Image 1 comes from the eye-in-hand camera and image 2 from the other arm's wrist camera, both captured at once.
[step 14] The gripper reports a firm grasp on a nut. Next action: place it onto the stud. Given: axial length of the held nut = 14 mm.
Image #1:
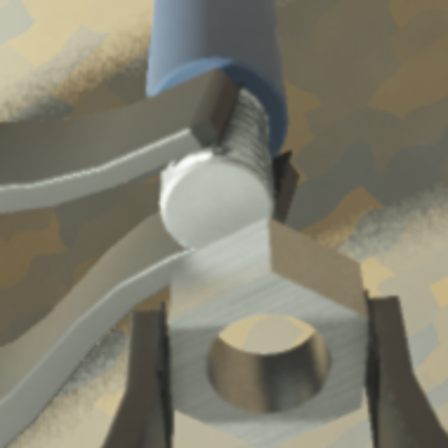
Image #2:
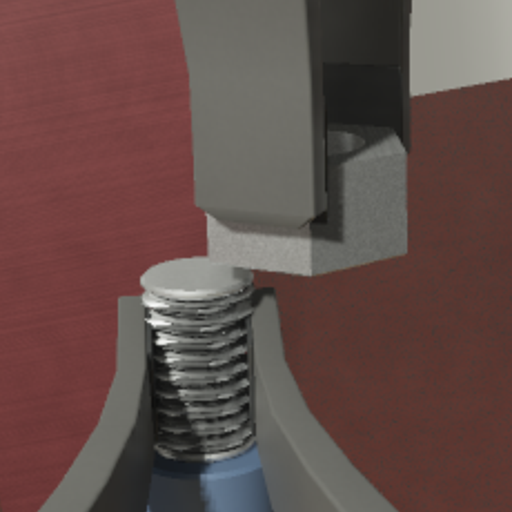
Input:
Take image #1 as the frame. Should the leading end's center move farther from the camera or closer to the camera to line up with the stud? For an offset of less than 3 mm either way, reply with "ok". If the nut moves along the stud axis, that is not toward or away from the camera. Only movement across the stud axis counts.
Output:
closer
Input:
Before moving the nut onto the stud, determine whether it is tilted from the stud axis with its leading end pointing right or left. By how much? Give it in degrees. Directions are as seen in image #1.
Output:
0 deg
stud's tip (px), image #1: (217, 210)
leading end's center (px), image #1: (265, 306)
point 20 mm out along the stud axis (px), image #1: (218, 293)
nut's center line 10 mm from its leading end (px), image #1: (267, 349)
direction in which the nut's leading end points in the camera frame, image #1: [0.07, -0.52, 0.85]
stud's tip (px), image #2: (196, 273)
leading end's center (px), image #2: (305, 242)
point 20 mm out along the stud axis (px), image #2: (189, 129)
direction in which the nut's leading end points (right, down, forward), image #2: [0.08, 0.97, 0.25]
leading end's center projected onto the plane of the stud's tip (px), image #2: (306, 271)
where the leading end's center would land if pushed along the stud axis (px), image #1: (264, 289)
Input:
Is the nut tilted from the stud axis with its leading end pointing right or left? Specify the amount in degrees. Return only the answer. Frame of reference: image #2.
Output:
0 deg
